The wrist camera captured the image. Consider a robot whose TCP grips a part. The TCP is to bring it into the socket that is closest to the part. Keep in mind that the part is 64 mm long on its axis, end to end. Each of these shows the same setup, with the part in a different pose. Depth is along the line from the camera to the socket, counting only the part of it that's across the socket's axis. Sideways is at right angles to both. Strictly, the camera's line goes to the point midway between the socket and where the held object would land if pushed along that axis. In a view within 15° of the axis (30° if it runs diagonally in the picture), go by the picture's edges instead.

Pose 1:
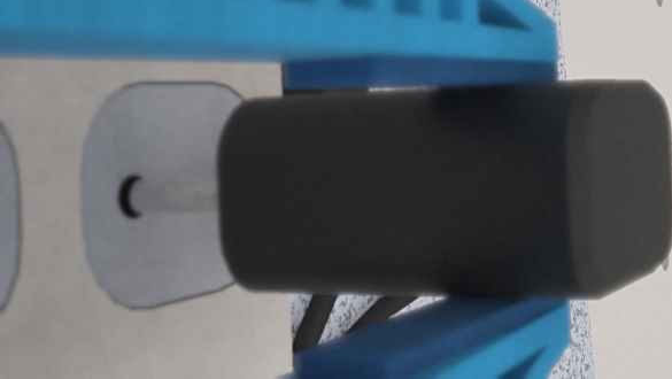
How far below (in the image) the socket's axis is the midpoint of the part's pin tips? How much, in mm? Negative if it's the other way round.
0.0
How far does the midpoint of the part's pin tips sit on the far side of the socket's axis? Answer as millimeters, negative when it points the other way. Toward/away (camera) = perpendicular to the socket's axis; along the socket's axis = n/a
0.0
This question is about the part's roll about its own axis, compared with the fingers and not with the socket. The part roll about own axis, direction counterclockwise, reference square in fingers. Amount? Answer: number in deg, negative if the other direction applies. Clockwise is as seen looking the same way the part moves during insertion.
0

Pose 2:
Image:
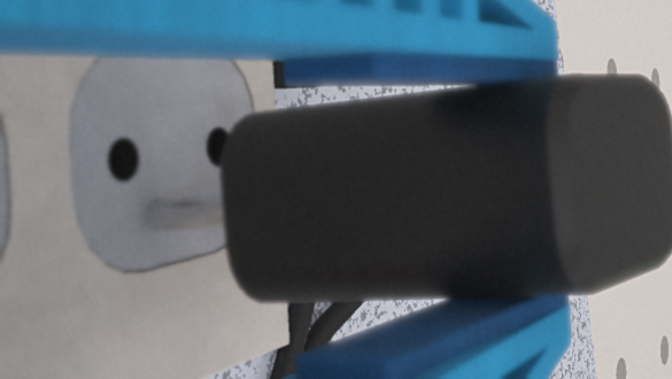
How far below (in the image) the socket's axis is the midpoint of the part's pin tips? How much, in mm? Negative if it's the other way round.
7.6
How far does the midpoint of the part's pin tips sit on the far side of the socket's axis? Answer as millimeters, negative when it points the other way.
5.6
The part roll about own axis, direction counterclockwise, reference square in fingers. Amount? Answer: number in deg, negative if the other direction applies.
0

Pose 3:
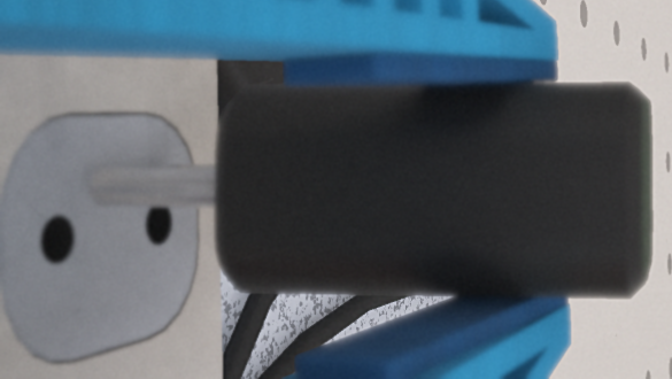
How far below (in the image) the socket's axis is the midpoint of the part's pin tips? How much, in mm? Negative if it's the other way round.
-5.8
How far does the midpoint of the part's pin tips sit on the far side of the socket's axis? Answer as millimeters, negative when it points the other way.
0.1
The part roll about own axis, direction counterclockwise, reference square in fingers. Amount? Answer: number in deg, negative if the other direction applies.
-1

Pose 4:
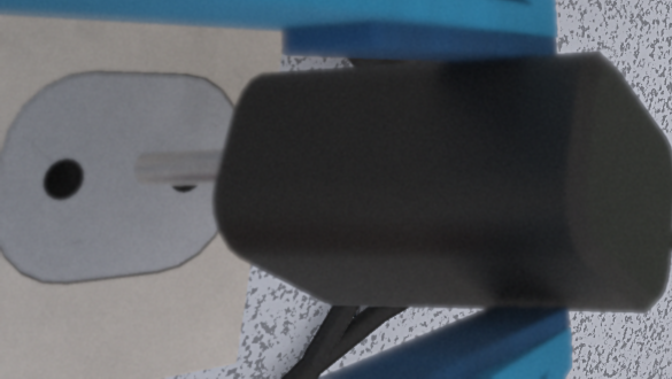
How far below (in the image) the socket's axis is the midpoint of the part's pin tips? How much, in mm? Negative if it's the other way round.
-1.1
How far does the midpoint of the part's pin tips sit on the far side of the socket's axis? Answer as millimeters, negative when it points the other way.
2.3
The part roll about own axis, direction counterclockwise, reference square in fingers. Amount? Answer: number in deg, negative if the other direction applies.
-25

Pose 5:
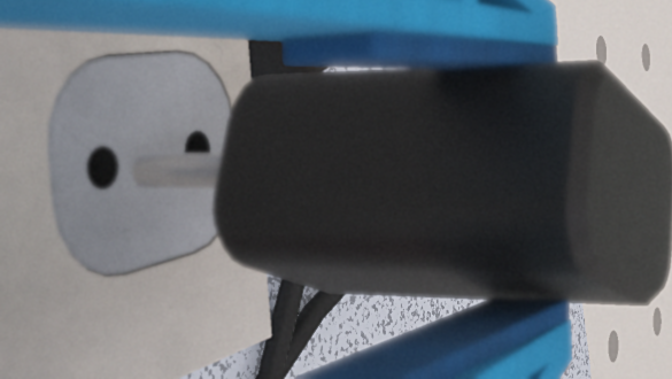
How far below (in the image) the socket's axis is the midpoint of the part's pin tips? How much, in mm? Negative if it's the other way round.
4.4
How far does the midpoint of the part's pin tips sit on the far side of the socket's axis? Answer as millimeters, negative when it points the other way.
-1.1
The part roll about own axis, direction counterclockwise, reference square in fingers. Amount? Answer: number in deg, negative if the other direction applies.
-19
